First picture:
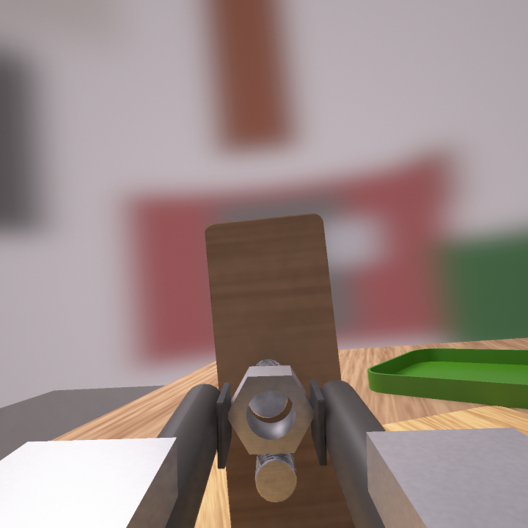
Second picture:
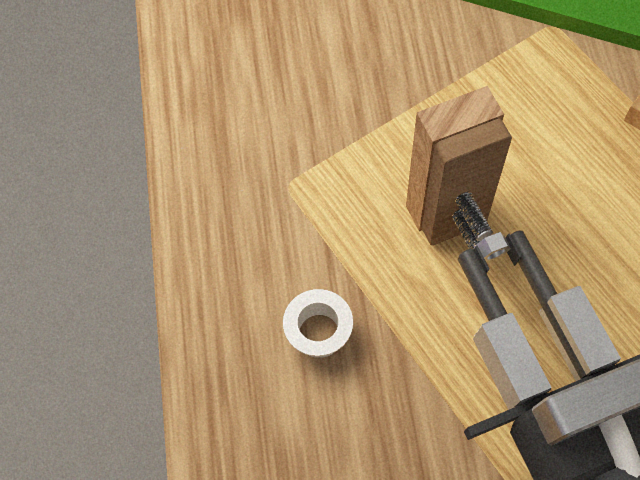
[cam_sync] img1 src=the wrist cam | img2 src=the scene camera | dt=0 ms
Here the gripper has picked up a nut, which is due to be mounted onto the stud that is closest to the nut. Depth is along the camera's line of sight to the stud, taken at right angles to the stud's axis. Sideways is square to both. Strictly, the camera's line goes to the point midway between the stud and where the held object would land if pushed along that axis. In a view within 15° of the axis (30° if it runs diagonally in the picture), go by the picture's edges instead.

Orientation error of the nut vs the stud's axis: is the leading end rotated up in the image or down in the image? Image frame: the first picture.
up
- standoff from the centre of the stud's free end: 3.7 mm
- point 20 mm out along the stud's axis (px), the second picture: [499, 262]
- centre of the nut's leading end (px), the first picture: [270, 400]
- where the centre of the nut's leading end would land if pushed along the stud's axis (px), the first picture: [270, 397]
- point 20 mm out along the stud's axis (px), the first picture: [267, 420]
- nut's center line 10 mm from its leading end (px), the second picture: [495, 254]
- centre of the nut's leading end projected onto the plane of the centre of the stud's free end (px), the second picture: [486, 235]
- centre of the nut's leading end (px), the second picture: [488, 240]

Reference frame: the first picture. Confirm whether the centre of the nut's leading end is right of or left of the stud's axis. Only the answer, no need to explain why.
right
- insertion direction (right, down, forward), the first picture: [0.00, 0.08, 1.00]
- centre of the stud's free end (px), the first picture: [267, 397]
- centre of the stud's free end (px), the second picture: [485, 236]
